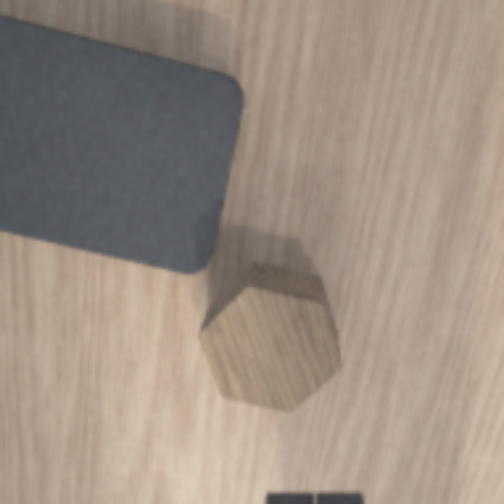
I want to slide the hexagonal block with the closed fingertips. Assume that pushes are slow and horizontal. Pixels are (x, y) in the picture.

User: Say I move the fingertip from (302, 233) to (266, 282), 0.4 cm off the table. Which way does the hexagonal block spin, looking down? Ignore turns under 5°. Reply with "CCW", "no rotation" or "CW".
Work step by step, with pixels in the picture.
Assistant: In the picture, it goes mostly down.
The center of mass is at (272, 336). Projected to the push's height, it's at (273, 326).
The push's line passes left of the center of mass.
Pushing down, left of the center of mass, turns it counterclockwise.
Answer: CCW
